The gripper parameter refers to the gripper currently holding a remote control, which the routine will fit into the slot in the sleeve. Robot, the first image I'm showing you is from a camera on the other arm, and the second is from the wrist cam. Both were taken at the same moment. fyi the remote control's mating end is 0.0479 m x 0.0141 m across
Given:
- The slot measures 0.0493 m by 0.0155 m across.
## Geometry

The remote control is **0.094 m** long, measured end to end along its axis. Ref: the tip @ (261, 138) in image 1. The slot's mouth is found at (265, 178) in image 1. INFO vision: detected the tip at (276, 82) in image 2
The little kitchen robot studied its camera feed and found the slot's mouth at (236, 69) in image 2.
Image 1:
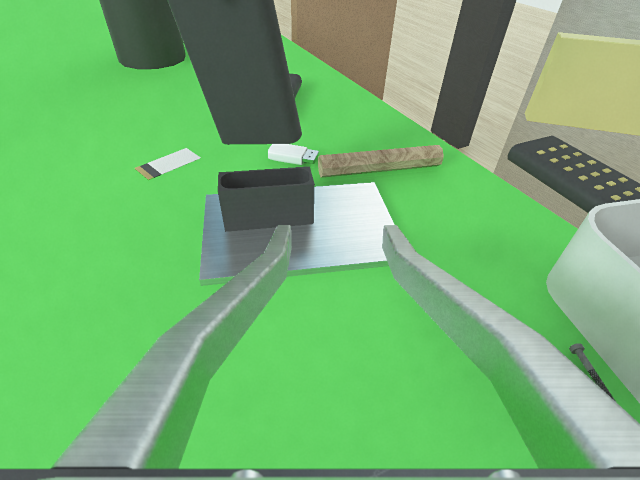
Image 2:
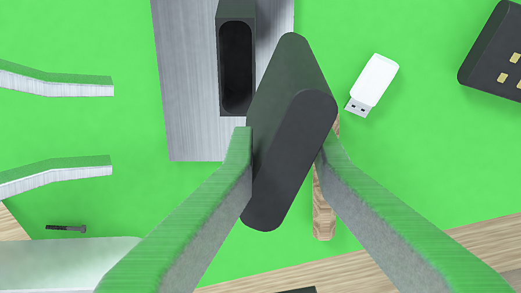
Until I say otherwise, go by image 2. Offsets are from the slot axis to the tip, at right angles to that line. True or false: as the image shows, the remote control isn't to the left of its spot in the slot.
True
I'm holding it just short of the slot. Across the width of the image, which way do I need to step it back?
To the left.
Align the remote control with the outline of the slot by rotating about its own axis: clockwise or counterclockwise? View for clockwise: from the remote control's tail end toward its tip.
counterclockwise
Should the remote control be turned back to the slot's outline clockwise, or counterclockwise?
counterclockwise
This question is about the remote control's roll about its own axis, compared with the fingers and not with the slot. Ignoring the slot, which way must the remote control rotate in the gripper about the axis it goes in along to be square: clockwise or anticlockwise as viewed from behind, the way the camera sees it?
anticlockwise
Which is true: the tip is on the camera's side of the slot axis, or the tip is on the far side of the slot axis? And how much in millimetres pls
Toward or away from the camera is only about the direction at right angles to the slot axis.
camera's side, 0.9 mm
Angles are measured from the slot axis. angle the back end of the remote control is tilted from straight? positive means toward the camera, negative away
+11°
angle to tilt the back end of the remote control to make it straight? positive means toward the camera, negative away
-11°
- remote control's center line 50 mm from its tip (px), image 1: (233, 44)
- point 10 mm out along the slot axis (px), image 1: (264, 162)
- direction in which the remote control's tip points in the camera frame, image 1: [0.16, 0.70, 0.69]
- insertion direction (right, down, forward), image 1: [-0.03, 0.73, 0.68]
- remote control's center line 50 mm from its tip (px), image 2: (280, 116)
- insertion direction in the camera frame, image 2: [0.00, -0.55, 0.84]
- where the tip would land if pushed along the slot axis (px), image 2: (276, 69)
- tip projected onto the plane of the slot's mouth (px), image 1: (263, 159)
